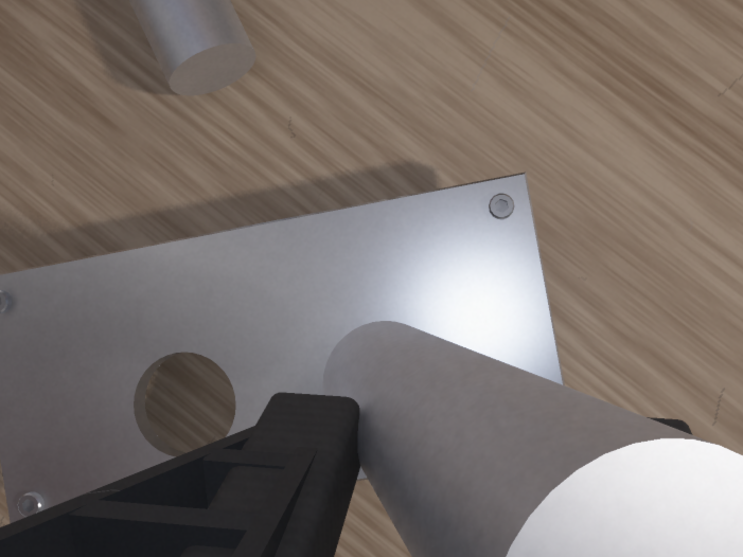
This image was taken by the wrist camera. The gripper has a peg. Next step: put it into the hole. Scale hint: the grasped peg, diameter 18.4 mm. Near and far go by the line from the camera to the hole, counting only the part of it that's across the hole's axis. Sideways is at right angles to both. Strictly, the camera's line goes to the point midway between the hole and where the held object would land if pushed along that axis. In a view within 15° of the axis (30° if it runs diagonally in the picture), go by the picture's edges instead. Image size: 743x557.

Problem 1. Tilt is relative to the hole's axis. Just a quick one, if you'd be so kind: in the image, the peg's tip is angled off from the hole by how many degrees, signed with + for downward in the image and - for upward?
-10°
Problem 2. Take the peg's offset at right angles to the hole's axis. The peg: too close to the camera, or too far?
Too close
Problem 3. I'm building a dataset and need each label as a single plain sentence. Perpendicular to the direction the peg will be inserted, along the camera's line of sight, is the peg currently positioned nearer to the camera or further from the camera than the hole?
It is positioned nearer to the camera.
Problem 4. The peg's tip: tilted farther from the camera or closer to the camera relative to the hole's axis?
farther
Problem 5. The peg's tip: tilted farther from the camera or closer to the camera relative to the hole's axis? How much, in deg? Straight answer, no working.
farther, 16 deg
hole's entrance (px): (184, 404)
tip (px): (384, 382)
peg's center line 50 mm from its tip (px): (497, 479)
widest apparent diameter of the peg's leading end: 124 px
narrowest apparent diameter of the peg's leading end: 119 px
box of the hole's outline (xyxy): [133, 352, 235, 457]
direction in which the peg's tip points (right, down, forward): [-0.23, -0.06, 0.97]
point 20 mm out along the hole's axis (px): (134, 419)
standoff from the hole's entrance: 24 mm
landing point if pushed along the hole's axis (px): (401, 370)
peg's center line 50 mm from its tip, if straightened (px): (304, 435)
